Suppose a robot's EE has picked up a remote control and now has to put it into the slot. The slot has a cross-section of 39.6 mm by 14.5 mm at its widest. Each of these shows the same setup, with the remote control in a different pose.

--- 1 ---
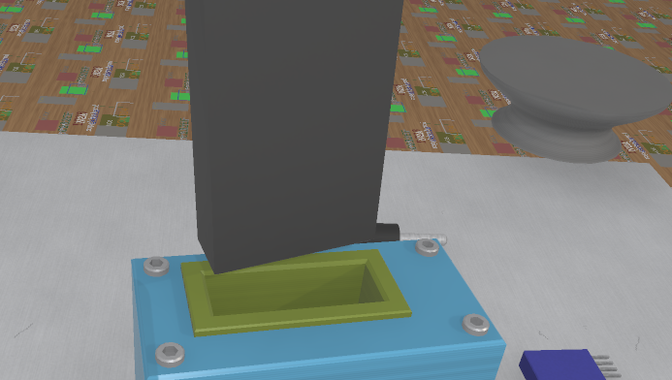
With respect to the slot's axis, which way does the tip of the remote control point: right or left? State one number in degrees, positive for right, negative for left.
+3.2
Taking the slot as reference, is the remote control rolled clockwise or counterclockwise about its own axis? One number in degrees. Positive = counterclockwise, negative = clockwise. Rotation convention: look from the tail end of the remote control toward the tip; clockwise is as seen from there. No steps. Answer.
+8.0
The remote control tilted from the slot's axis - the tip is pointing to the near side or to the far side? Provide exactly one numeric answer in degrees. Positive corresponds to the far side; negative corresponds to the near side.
+2.9
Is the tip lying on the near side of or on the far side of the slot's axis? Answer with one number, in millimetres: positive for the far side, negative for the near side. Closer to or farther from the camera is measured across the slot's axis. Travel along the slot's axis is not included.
+5.0
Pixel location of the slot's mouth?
(294, 285)
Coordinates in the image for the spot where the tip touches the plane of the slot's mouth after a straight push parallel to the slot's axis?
(283, 271)

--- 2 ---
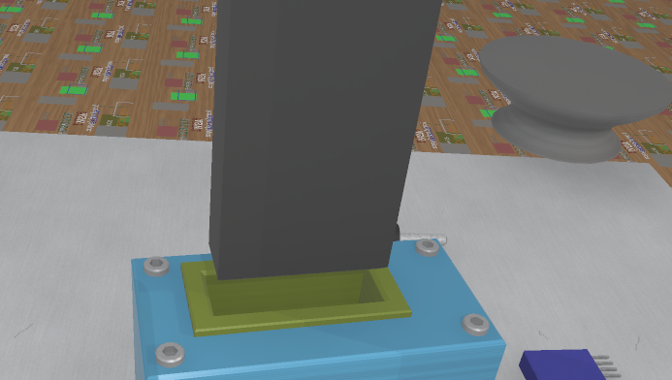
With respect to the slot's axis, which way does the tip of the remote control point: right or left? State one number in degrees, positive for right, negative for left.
0.0
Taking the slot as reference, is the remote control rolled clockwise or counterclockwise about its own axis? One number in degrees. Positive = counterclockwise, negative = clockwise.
0.0
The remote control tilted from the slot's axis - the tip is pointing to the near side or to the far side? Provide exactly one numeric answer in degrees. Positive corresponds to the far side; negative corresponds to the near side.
0.0
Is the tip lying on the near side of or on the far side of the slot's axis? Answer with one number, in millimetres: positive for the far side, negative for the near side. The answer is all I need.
0.0
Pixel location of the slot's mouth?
(294, 285)
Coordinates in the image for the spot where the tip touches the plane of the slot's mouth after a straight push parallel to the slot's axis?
(294, 285)

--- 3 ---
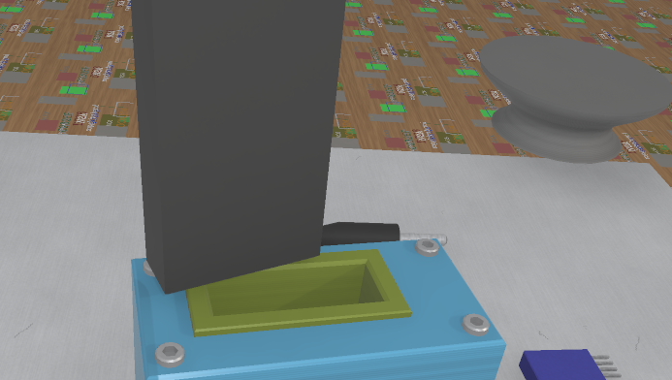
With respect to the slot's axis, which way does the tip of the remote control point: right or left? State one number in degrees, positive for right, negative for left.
+1.7
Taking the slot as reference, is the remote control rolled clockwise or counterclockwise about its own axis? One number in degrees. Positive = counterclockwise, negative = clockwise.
+12.8
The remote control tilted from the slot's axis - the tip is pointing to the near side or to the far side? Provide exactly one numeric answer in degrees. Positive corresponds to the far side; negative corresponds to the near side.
+0.7
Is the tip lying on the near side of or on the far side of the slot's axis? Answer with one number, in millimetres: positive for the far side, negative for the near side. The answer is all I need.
+5.4
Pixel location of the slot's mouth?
(294, 285)
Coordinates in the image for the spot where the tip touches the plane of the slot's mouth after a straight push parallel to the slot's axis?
(234, 266)

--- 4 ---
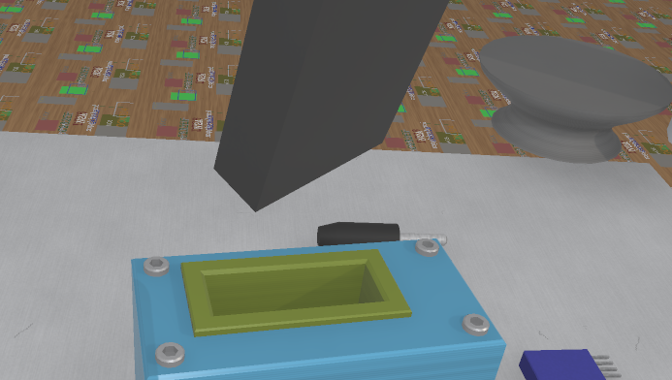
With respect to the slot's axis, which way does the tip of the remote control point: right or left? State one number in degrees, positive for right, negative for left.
-9.8
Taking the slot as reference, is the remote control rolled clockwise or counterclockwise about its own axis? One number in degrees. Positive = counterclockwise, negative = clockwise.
+31.8
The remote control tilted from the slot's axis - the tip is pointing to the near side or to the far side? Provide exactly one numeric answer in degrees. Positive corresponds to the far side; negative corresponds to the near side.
+16.0
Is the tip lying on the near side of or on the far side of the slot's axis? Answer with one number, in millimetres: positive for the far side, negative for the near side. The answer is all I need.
+5.5
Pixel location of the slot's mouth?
(294, 285)
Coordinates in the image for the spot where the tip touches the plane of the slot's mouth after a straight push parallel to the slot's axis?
(288, 270)

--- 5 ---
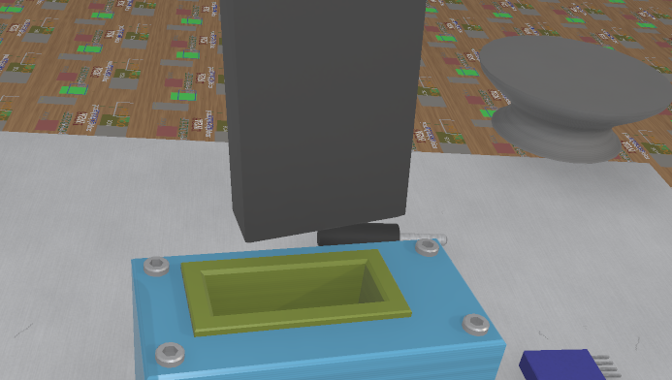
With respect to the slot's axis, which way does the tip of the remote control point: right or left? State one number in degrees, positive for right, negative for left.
+5.4
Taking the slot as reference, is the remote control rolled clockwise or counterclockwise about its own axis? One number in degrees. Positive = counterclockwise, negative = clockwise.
+2.6
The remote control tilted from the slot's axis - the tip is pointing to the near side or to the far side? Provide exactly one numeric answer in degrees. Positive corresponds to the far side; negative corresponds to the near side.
+1.8
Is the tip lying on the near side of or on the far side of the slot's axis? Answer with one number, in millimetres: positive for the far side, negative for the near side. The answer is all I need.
+12.5
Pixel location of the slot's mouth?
(294, 285)
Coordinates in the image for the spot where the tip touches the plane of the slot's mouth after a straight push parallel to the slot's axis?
(313, 255)

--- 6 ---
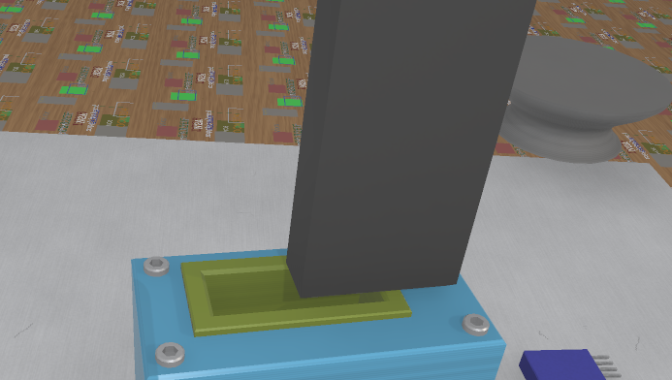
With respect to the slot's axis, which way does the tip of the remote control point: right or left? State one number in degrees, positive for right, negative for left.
-0.5
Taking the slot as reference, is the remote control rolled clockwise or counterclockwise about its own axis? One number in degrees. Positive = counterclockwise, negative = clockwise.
+0.9
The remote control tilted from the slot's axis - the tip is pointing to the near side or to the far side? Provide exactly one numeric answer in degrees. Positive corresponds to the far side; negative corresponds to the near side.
-0.2
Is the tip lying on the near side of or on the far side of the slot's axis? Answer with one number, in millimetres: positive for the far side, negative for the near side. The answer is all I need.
+7.1
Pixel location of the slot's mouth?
(294, 285)
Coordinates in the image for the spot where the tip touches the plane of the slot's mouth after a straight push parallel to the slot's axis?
(370, 278)

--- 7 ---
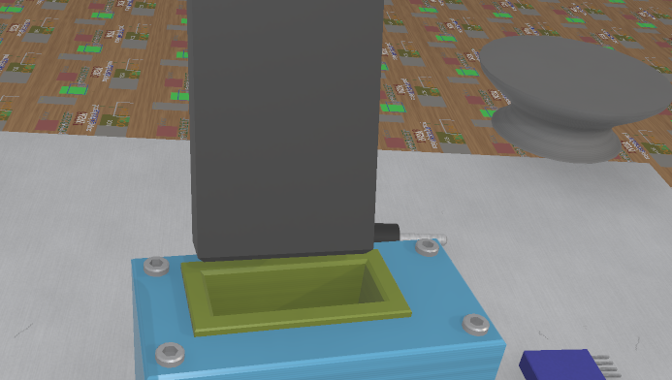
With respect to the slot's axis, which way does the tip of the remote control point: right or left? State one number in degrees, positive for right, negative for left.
+5.4
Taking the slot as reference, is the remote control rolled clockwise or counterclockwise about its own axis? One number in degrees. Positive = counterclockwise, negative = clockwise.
-2.6
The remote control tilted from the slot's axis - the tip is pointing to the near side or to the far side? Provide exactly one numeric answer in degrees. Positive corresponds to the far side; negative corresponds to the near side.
-18.8
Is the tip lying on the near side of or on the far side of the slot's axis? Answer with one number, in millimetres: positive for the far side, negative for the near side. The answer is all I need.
-0.9
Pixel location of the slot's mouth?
(294, 285)
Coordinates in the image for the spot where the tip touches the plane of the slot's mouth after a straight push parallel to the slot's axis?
(278, 286)

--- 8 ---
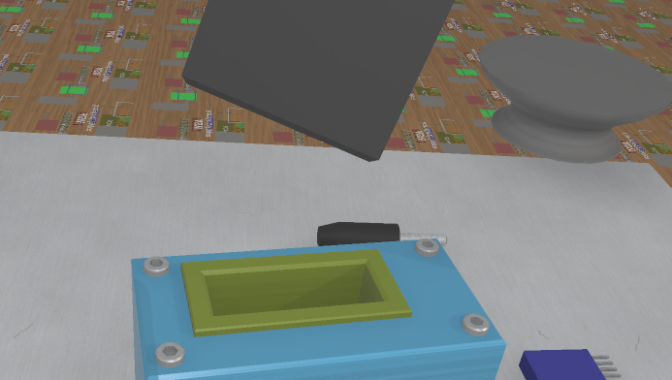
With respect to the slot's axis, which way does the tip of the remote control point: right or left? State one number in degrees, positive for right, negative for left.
-16.7
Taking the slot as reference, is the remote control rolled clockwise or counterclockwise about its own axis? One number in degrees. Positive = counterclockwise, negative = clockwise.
-21.3
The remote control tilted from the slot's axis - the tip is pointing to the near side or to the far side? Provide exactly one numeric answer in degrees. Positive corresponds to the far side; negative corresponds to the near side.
-13.1
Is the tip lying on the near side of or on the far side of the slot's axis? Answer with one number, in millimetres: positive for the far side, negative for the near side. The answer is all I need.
-8.5
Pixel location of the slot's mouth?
(294, 285)
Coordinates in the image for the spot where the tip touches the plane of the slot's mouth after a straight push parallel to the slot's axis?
(264, 306)
